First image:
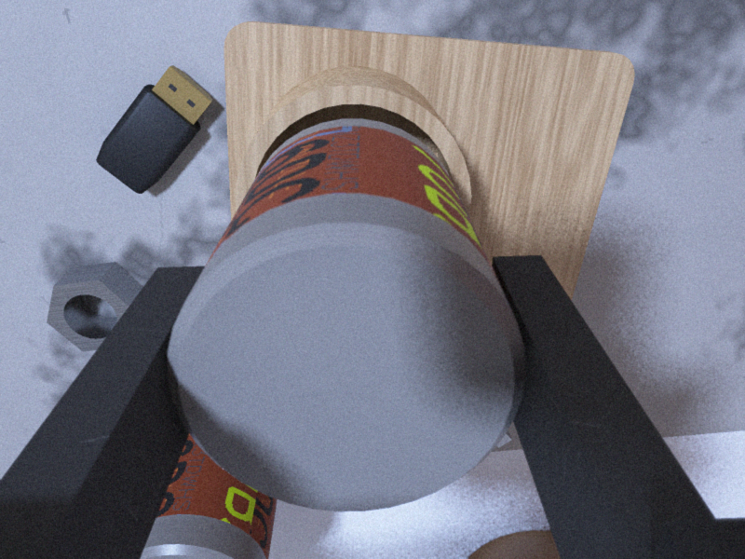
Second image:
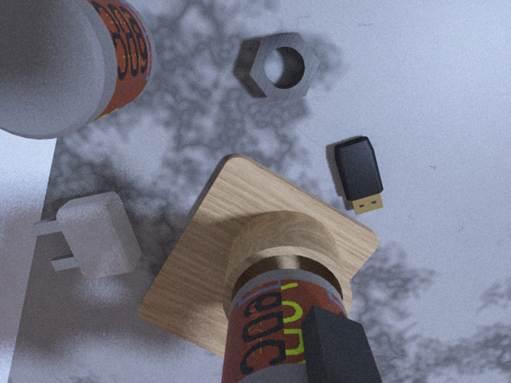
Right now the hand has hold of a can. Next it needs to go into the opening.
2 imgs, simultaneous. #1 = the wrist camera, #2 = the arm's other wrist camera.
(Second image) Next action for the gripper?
It's lined up and straight, so push it straight in.
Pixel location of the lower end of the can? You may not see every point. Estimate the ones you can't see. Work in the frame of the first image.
(354, 223)
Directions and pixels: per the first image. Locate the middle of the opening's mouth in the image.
(354, 208)
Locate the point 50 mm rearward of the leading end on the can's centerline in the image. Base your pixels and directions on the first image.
(349, 344)
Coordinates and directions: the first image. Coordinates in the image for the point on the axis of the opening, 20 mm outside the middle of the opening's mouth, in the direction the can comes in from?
(354, 240)
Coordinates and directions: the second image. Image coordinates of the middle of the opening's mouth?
(286, 302)
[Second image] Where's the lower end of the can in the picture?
(286, 314)
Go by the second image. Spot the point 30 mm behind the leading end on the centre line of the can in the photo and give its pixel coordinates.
(291, 371)
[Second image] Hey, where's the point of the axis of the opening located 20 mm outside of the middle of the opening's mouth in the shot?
(289, 334)
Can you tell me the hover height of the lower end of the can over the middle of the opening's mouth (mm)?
8.5 mm
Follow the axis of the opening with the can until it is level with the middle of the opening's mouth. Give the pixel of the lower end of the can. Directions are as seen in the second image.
(285, 301)
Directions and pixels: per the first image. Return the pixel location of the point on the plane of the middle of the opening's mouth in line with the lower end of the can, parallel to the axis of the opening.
(354, 210)
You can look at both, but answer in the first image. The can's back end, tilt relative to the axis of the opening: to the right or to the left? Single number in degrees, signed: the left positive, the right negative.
1
